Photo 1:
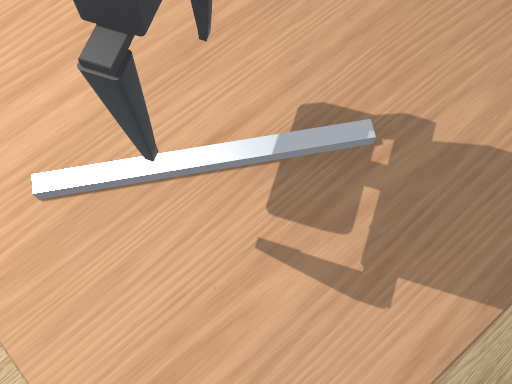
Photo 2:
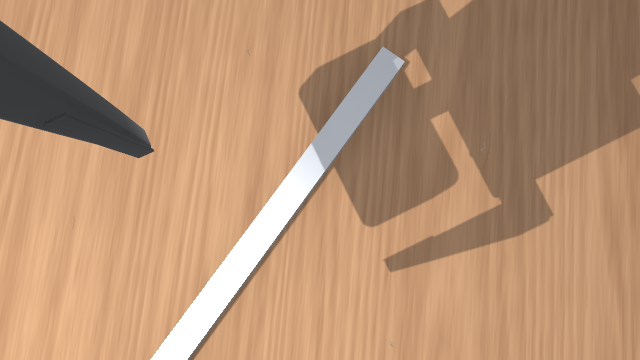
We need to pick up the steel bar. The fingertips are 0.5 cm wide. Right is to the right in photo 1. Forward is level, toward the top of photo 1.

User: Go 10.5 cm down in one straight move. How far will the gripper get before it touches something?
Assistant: All the way
